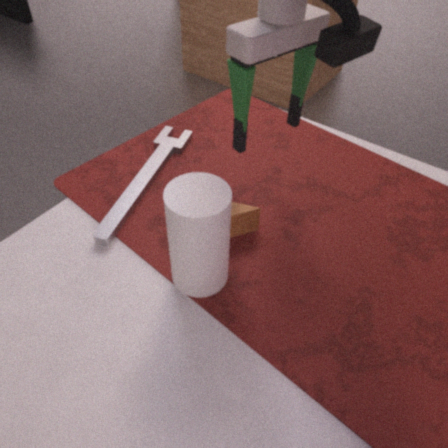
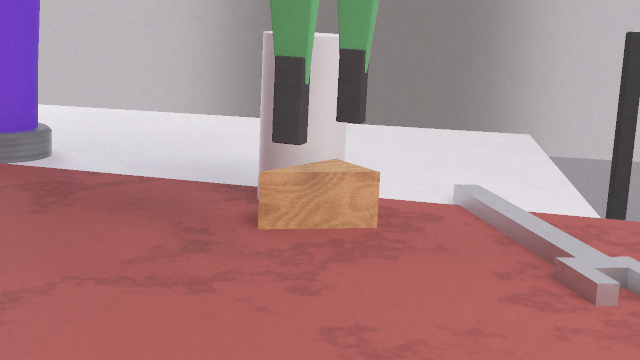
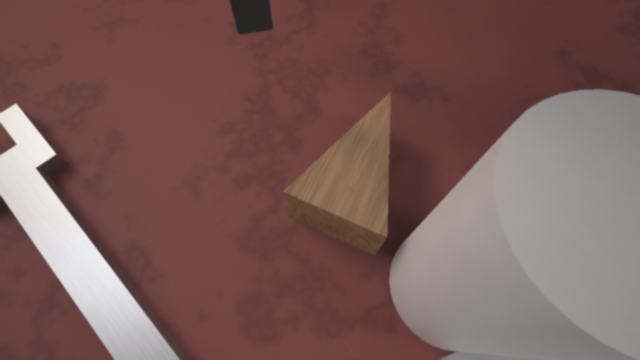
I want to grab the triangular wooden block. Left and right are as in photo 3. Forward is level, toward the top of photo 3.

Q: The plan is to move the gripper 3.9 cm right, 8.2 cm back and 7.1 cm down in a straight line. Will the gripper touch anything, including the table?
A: Yes.
